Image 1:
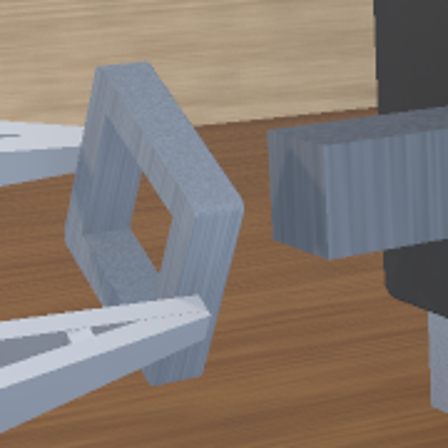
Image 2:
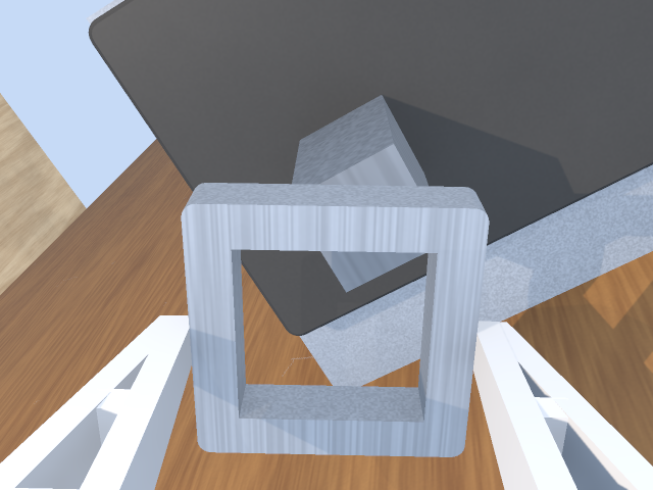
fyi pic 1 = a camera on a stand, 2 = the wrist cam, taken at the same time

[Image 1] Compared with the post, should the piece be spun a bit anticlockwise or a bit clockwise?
anticlockwise

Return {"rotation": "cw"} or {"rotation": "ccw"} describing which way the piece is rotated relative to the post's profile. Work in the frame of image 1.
{"rotation": "cw"}

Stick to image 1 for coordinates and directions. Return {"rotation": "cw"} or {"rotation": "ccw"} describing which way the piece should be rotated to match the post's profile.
{"rotation": "ccw"}

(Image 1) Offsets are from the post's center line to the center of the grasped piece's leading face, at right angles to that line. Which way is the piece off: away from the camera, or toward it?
away

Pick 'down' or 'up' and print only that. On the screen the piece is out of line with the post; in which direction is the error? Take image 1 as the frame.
down
